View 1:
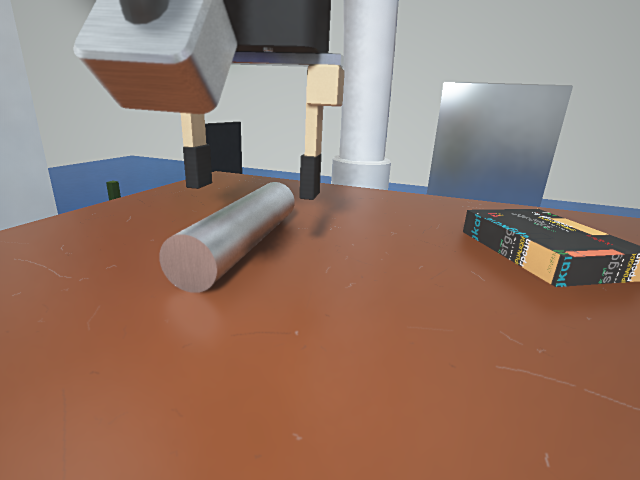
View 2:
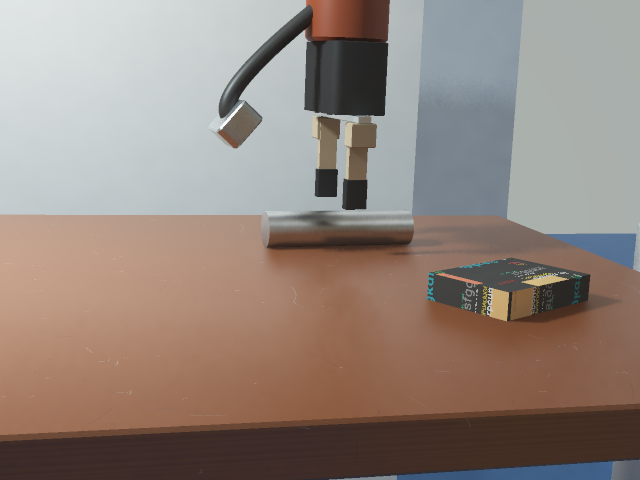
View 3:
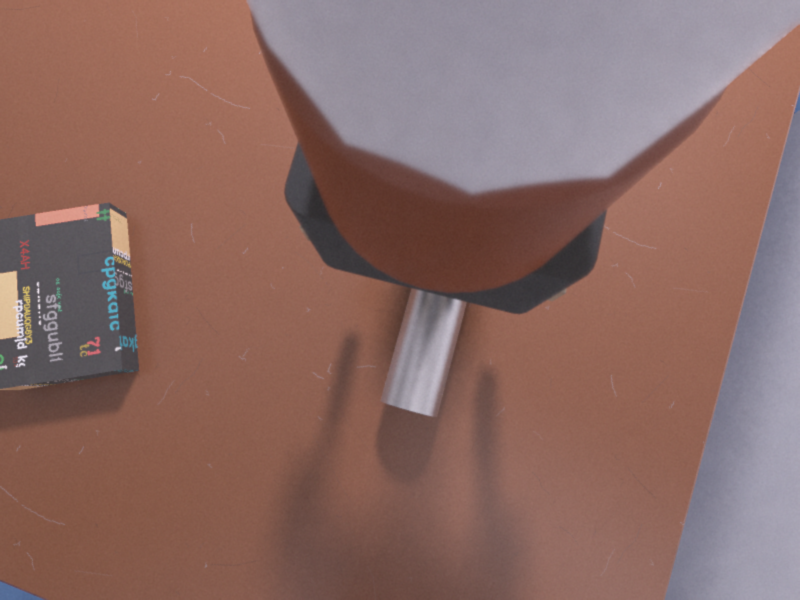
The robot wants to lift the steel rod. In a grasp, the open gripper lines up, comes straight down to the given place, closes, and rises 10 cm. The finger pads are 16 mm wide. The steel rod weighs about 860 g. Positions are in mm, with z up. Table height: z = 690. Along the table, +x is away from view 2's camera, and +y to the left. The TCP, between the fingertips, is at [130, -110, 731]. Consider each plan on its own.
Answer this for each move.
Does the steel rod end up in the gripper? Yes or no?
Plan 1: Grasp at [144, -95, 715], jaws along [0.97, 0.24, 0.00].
No
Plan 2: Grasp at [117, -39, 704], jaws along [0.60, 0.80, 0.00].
No
